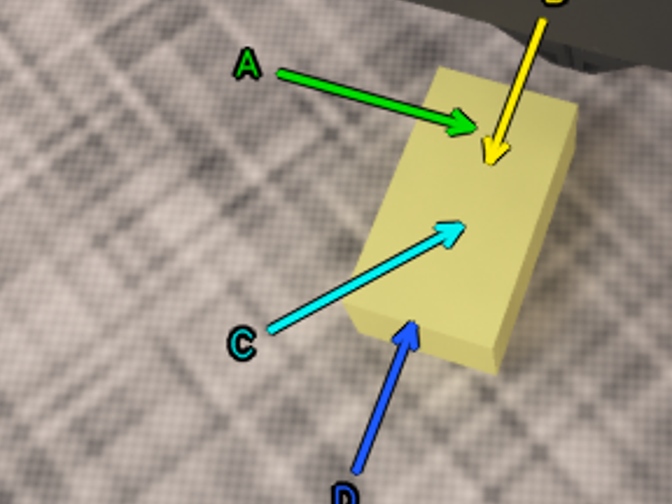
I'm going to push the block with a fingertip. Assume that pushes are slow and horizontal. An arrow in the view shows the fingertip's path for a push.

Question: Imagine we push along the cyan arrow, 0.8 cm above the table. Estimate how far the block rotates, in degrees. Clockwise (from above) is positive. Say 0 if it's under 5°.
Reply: -36
